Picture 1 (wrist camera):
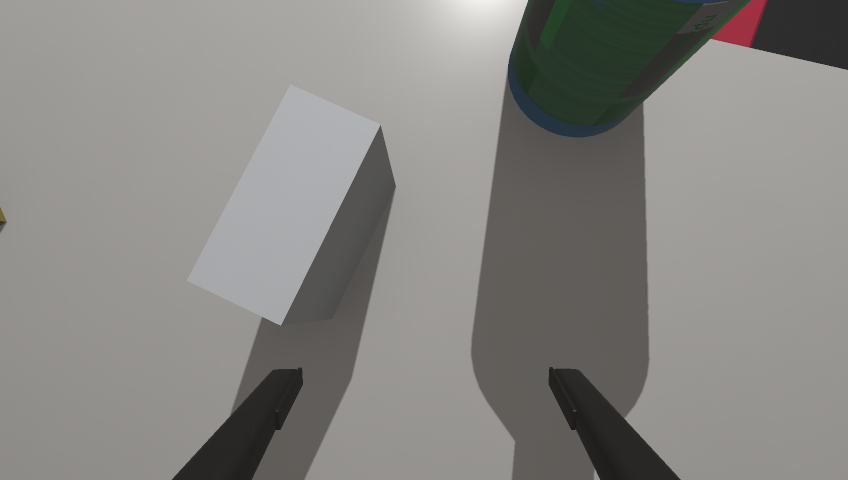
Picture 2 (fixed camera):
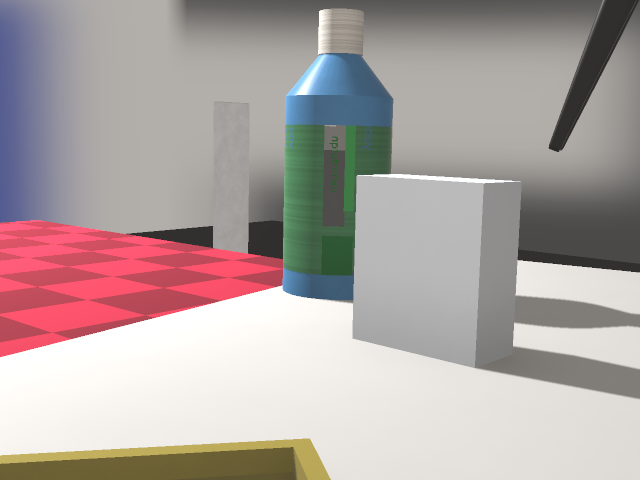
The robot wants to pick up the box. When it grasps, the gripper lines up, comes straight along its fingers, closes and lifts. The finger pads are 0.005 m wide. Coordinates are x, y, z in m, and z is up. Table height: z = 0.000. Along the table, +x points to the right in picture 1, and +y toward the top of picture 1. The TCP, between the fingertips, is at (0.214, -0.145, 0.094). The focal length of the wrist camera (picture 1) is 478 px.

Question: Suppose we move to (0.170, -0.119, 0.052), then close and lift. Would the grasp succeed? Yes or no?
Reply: Yes

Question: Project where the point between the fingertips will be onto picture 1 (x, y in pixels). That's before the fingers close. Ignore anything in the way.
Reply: (305, 284)
